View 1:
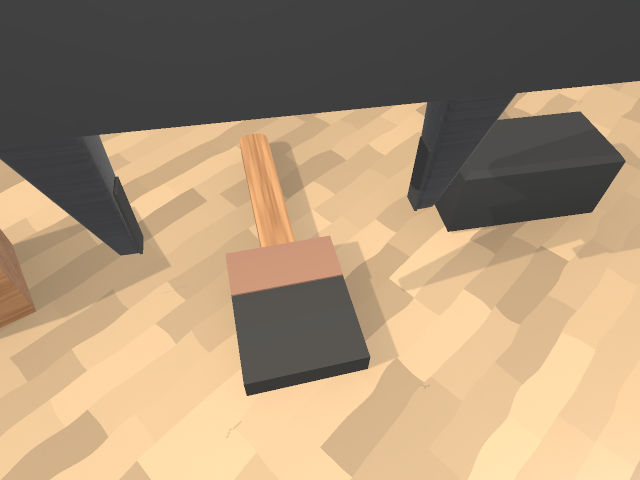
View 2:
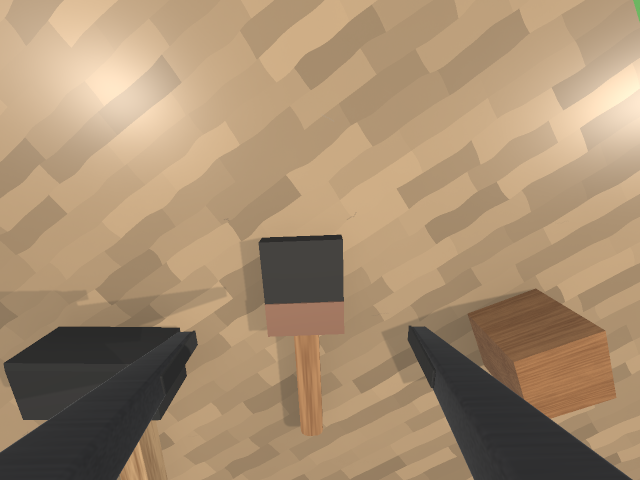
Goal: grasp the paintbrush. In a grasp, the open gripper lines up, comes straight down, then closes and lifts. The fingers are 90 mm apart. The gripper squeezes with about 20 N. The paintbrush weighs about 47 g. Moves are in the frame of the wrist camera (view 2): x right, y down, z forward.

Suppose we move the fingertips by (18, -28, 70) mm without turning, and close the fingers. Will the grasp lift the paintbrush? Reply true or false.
false

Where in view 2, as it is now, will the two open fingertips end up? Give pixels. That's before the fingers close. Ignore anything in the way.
(268, 260) and (401, 257)

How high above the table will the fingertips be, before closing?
9 mm

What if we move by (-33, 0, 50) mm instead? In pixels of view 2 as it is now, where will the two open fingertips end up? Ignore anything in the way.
(179, 308) and (327, 305)

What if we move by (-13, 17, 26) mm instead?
(193, 352) and (366, 348)

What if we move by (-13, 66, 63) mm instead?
(220, 404) and (358, 401)

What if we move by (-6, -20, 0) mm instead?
(182, 291) and (393, 286)

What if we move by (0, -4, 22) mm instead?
(216, 314) and (394, 310)

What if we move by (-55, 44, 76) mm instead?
(166, 362) and (295, 359)

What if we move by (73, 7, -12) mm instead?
(372, 367) and (607, 362)

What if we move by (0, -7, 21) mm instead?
(215, 308) and (394, 303)
